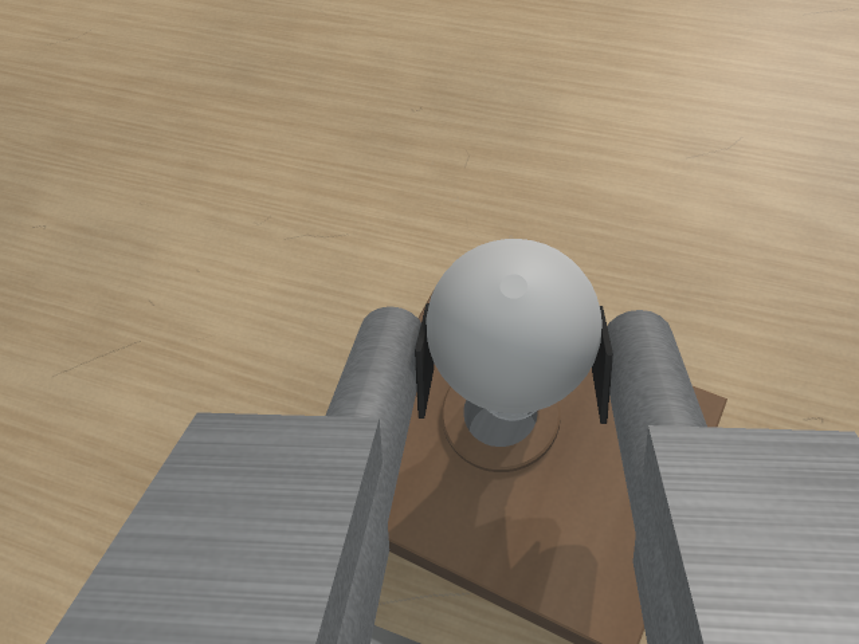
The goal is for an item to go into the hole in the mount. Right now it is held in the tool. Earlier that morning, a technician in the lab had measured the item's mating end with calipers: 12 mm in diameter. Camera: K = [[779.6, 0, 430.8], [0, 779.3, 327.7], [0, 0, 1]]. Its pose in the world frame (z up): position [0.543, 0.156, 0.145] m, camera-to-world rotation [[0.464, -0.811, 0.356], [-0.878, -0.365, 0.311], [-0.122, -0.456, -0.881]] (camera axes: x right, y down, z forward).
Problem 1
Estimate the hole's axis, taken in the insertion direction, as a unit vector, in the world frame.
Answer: [0.00, 0.00, -1.00]

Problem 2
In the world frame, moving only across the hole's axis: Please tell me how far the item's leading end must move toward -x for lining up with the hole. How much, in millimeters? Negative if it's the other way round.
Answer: 3.8

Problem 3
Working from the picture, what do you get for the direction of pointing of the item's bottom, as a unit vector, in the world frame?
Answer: [0.03, 0.05, -1.00]

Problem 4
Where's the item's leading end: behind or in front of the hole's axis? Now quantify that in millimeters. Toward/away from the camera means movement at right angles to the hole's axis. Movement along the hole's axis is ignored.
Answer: behind, 2.9 mm

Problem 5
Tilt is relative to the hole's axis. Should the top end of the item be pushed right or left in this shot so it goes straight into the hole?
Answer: Left.

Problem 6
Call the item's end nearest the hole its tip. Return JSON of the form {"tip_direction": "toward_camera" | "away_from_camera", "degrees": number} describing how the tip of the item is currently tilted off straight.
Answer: {"tip_direction": "away_from_camera", "degrees": 3}

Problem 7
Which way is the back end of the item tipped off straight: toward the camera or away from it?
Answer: The back end is tipped toward the camera.
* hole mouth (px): (500, 411)
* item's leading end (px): (512, 389)
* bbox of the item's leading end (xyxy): [478, 359, 545, 421]
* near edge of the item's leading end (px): (515, 421)
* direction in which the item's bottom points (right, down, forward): [0.09, 0.41, 0.91]
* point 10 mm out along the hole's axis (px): (497, 389)
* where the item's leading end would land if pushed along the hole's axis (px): (512, 394)
